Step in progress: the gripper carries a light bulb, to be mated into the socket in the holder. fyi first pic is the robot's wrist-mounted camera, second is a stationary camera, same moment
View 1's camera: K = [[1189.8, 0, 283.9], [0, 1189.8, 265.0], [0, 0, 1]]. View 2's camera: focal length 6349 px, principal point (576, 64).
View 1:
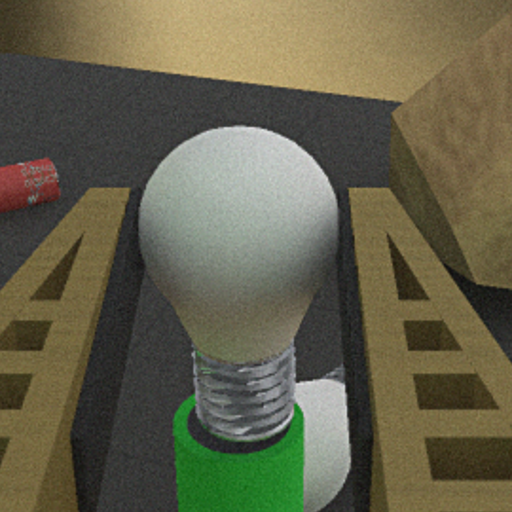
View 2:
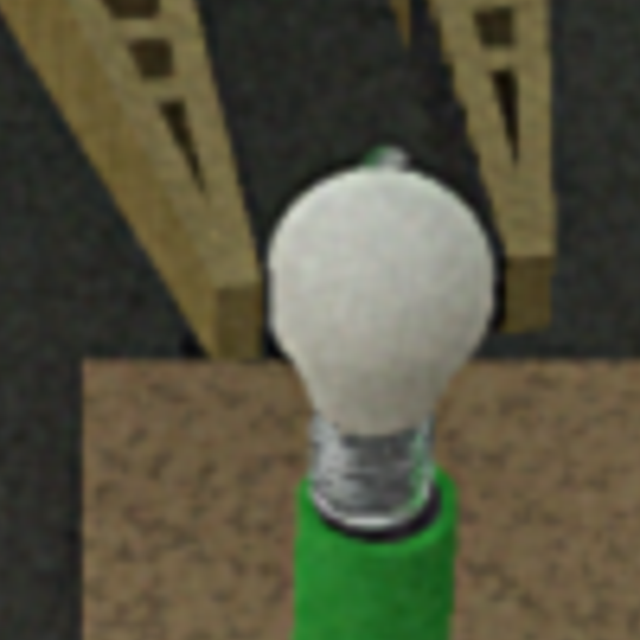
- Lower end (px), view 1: (246, 412)
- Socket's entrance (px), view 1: (238, 420)
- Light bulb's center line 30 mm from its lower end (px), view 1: (237, 191)
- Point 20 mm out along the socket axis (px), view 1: (235, 277)
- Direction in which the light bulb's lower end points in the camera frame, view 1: [0.01, 0.84, 0.54]
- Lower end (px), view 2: (369, 490)
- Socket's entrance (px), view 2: (378, 500)
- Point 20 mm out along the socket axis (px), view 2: (385, 344)
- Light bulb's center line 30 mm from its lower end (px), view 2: (381, 246)
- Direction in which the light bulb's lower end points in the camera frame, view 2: [-0.06, 0.80, 0.59]
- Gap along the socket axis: 1.3 mm
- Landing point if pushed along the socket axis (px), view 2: (369, 500)
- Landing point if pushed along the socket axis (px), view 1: (246, 421)
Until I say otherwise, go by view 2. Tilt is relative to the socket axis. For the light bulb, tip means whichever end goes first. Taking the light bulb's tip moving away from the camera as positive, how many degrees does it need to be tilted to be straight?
2°
